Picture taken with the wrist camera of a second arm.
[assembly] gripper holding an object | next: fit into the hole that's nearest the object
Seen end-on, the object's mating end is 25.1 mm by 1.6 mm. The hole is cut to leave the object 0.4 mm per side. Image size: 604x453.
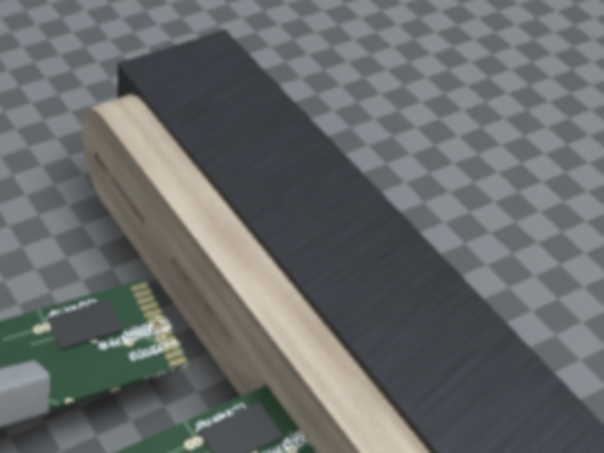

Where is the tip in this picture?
(166, 321)
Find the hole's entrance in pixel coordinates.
(200, 298)
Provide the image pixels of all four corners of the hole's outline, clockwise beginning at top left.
(172, 255), (232, 337), (231, 344), (171, 263)
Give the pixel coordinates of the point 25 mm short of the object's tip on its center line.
(57, 354)
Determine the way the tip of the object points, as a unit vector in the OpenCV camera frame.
[0.92, -0.24, 0.29]
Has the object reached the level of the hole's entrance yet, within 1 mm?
No
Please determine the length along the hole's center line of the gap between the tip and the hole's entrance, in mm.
8.2 mm
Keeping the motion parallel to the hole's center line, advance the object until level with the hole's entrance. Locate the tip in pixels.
(198, 308)
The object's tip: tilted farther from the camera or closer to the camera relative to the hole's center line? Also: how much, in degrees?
Closer, 3.9°
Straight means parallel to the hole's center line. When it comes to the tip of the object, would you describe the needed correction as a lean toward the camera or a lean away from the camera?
Away
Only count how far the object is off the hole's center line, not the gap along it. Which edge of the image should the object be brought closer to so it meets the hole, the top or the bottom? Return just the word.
top
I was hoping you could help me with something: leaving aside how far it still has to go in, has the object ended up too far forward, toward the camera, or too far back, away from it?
back
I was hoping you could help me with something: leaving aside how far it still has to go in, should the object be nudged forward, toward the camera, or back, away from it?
forward
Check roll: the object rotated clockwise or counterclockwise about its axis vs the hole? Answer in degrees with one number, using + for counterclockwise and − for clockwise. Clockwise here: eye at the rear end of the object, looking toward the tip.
-0.6
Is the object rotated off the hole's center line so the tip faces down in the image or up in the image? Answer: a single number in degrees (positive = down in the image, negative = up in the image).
4.9
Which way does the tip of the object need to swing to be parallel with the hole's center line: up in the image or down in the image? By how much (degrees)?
Up, 4.9°
